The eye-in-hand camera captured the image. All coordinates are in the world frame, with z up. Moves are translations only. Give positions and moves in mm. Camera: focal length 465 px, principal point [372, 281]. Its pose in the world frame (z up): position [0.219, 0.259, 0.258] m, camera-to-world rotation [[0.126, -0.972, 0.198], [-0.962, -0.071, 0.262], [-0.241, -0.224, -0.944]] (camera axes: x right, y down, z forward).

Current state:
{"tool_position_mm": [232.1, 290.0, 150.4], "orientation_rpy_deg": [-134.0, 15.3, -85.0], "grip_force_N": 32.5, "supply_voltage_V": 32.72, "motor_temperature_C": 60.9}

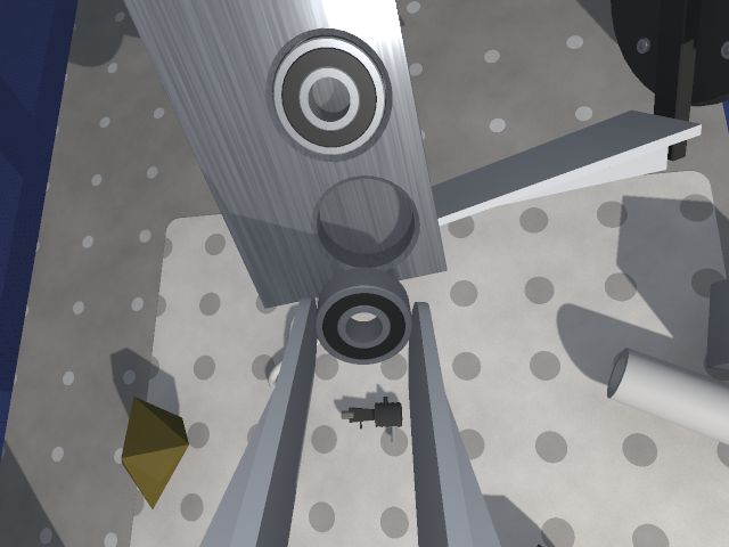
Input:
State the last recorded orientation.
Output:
[-134.0, 15.3, -85.0]
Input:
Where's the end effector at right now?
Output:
[232.1, 290.0, 150.4]
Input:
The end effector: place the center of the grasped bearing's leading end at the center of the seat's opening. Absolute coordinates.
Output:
[249.7, 289.3, 159.9]
